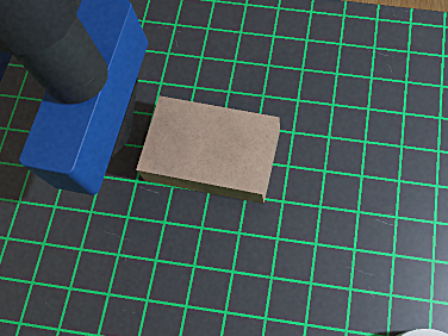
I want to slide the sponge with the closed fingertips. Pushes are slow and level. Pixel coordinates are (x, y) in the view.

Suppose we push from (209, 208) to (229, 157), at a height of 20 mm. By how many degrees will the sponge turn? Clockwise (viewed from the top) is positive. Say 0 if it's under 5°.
-18
